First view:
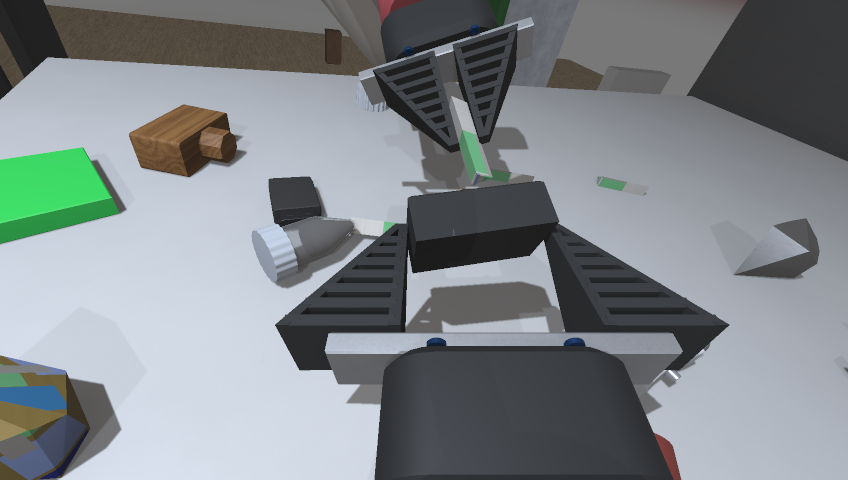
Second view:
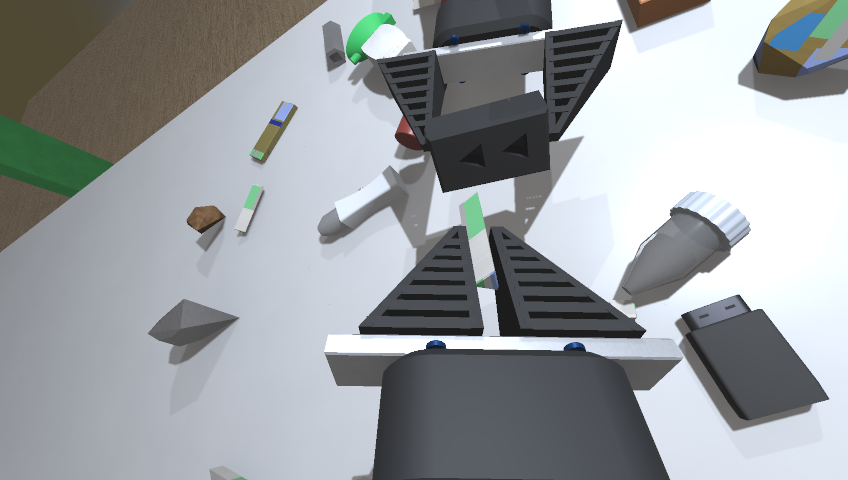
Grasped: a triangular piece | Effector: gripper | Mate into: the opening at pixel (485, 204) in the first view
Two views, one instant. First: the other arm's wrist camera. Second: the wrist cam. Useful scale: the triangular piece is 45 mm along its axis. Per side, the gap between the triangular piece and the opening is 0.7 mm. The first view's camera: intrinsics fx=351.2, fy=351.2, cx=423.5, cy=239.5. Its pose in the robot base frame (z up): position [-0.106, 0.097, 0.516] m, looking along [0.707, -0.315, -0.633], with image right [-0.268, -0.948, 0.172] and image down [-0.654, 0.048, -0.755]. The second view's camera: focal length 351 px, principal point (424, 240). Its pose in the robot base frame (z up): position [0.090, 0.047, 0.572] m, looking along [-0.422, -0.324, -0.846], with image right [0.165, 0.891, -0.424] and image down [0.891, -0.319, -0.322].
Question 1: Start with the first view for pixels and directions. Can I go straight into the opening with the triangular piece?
Not yet. Tilt the triangular piece's tail end 2 degrees farther from the camera, pivoting on its tip. Move the triangular piece 1 mm left and 10 mm closer to the camera. Then guide it straight in.
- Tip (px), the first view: (480, 179)
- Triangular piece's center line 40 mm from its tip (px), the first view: (457, 111)
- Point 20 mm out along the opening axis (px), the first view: (473, 164)
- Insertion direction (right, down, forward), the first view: [0.18, 0.89, -0.41]
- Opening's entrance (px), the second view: (475, 158)
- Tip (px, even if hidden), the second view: (472, 201)
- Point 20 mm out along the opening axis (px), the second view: (479, 184)
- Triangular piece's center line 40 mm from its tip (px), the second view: (486, 271)
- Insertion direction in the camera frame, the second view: [0.01, -0.70, 0.71]
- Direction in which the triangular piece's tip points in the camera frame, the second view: [-0.01, -0.67, 0.74]
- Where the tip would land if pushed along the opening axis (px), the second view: (468, 177)
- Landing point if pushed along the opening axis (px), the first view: (490, 214)
